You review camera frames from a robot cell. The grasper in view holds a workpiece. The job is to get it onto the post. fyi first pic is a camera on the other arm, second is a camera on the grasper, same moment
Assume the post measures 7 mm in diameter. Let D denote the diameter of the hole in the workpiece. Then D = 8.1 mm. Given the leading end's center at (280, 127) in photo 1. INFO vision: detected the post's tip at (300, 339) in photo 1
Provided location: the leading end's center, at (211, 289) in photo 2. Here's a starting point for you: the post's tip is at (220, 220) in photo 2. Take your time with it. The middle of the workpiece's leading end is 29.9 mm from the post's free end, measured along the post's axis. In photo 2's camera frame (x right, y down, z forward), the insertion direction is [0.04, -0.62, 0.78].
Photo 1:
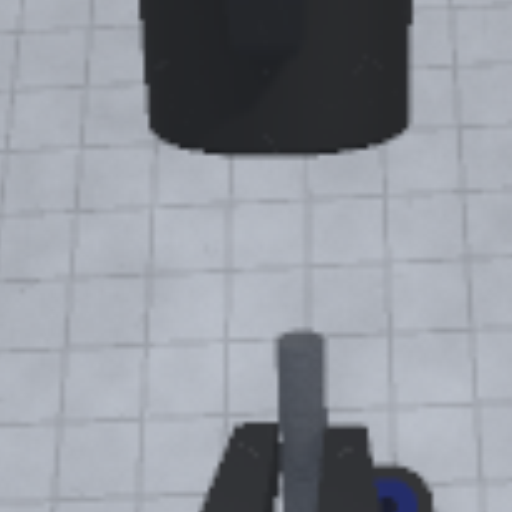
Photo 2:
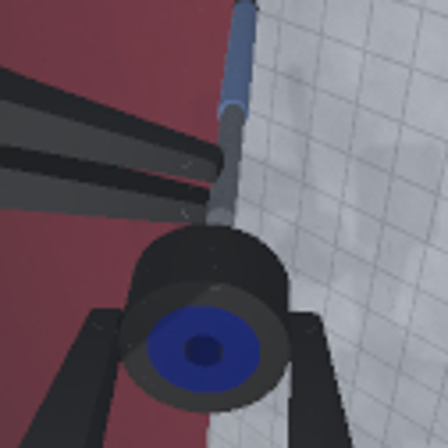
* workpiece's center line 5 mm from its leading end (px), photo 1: (279, 88)
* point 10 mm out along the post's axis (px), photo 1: (298, 272)
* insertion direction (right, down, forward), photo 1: [0.00, 0.90, 0.44]
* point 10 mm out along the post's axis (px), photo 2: (217, 244)
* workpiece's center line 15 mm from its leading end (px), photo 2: (205, 333)
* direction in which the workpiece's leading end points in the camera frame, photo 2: [0.04, -0.62, 0.78]
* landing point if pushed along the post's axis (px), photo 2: (220, 214)
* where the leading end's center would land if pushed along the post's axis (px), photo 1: (287, 340)
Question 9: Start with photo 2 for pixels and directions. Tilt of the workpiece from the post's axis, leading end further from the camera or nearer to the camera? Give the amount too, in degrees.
0 degrees
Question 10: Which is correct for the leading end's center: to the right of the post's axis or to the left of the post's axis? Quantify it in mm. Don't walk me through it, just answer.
left, 0.3 mm
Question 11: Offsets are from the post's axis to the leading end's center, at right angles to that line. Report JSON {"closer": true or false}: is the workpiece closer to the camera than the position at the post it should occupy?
{"closer": true}
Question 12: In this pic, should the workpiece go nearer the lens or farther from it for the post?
Farther
